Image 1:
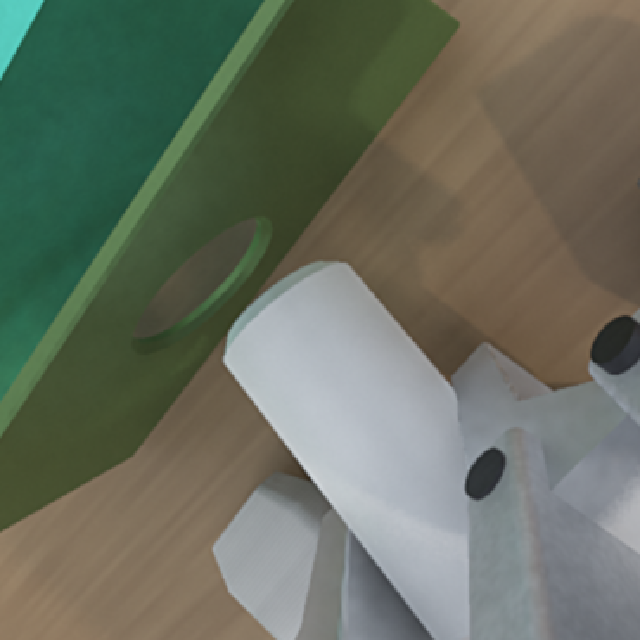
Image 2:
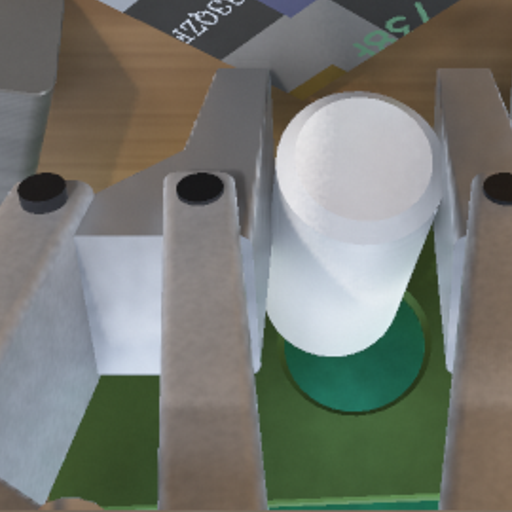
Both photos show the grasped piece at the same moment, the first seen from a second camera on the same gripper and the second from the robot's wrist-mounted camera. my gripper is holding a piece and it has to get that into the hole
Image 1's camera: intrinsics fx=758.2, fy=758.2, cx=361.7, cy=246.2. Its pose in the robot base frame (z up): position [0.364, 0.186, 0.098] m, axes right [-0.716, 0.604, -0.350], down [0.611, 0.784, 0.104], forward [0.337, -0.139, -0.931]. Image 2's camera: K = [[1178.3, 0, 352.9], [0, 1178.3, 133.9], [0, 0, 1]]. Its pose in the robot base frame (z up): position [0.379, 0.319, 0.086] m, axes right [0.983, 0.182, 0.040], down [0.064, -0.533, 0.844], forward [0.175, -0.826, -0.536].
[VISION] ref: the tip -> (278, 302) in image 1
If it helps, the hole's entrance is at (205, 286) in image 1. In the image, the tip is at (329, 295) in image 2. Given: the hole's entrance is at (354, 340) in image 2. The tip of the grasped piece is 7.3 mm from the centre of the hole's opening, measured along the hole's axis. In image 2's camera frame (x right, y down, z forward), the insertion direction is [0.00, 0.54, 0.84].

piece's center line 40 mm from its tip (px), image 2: (362, 164)
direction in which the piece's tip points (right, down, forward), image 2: [-0.10, 0.47, 0.88]
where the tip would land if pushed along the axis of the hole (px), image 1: (236, 262)
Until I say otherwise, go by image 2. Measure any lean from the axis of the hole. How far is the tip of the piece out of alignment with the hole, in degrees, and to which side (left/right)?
6 degrees, left
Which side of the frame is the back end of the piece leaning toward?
Right
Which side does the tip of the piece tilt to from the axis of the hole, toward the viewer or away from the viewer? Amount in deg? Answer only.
away, 4 degrees
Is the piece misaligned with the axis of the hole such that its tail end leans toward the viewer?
yes
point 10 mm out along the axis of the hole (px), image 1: (264, 344)
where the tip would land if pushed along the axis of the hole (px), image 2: (330, 316)
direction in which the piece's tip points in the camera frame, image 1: [-0.63, -0.74, 0.24]
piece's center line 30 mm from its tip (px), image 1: (443, 508)
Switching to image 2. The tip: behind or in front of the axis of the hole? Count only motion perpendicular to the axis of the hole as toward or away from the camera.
behind
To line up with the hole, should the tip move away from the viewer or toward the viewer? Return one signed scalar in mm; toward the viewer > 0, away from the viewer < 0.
3.8
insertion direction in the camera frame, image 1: [-0.72, -0.66, 0.20]
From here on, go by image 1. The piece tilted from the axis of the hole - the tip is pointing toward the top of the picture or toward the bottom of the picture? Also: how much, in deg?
up, 7 degrees
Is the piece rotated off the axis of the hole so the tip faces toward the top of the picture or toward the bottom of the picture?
up
